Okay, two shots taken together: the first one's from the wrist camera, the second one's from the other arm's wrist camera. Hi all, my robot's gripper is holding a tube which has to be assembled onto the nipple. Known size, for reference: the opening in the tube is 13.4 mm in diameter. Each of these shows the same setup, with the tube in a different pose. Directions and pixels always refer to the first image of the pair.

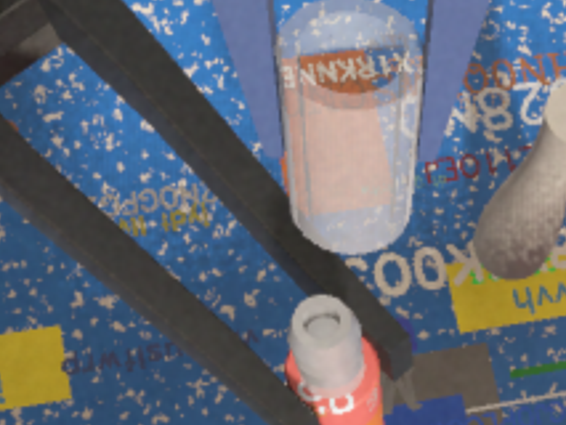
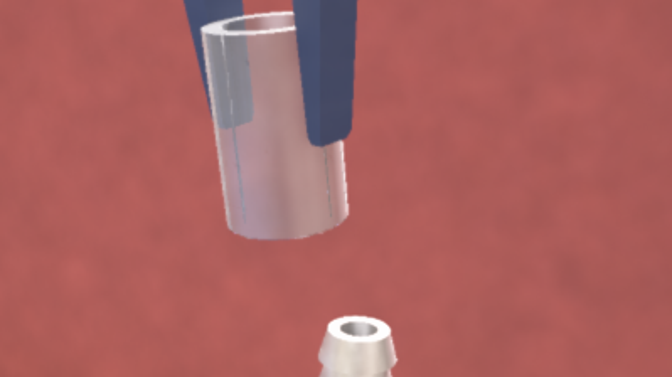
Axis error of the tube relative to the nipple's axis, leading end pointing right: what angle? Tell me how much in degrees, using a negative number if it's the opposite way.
-4
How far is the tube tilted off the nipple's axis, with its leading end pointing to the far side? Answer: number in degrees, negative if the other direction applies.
-7
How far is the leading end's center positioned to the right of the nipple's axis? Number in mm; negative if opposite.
7.7
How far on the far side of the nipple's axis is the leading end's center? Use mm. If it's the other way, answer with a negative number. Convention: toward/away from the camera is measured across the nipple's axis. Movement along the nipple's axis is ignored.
9.8

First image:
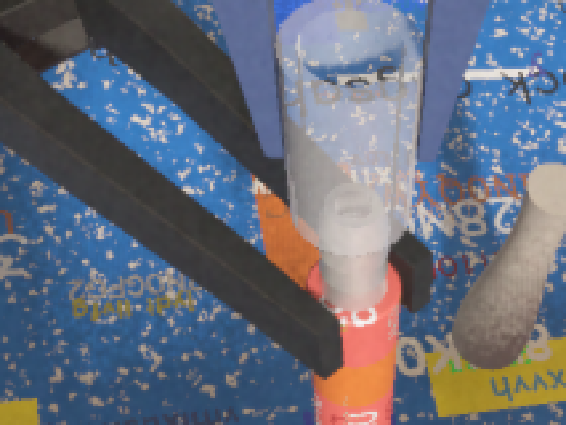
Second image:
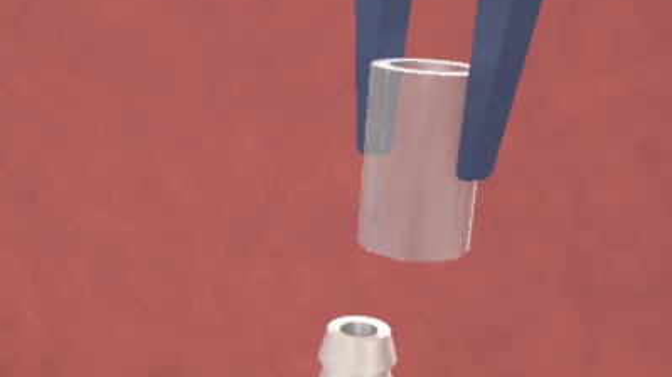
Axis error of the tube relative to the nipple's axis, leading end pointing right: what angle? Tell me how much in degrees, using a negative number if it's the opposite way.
0
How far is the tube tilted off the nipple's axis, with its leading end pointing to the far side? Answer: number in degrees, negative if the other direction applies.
2
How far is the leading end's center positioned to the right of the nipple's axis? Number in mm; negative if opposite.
-0.5
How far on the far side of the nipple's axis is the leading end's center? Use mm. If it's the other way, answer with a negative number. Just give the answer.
-11.9

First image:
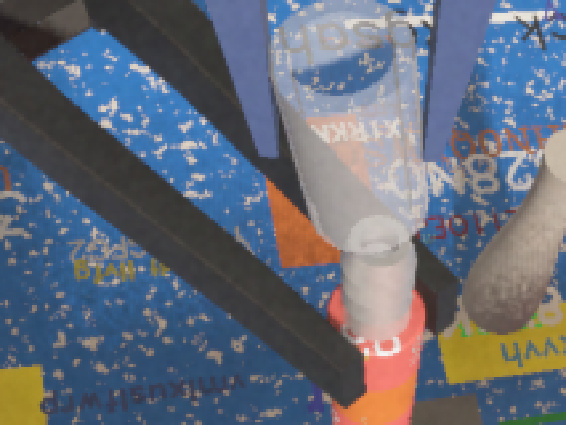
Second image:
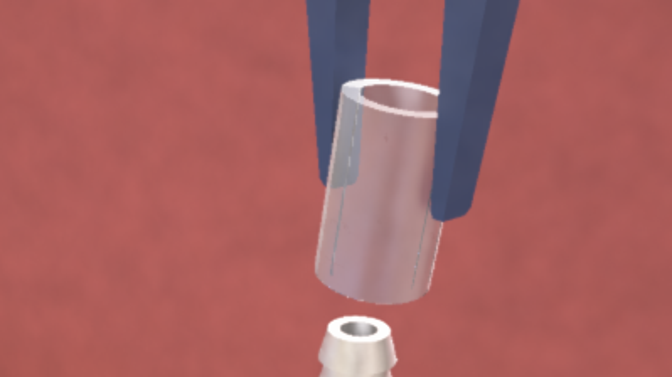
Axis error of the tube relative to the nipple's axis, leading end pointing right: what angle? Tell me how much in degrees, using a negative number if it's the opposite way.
8
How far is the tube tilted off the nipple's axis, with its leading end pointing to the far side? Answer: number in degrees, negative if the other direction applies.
1
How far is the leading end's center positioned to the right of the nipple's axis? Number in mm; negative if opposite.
-1.9
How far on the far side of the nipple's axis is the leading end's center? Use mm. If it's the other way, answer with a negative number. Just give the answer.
-0.3

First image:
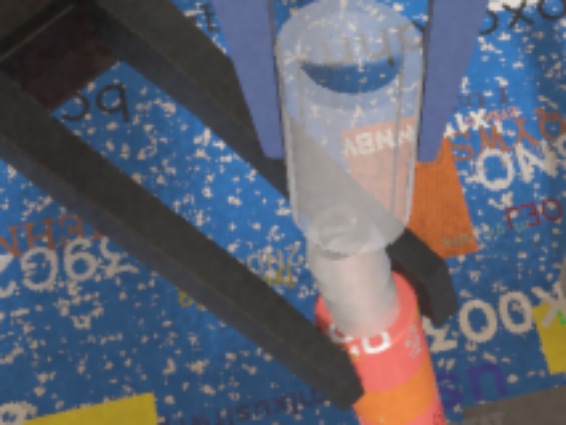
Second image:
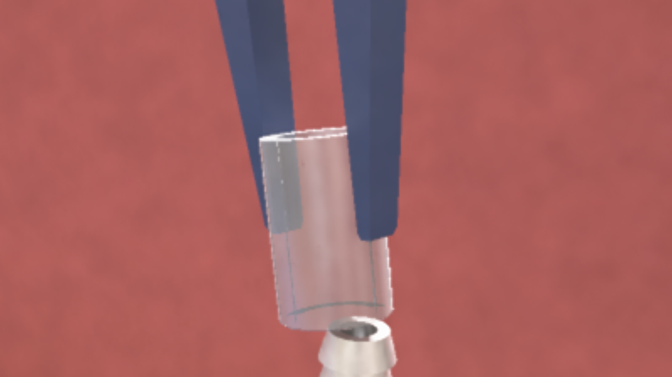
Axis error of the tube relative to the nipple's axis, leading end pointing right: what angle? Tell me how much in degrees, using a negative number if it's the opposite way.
-11
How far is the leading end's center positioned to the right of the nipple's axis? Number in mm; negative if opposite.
3.1
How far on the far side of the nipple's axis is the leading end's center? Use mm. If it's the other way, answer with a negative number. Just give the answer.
2.3
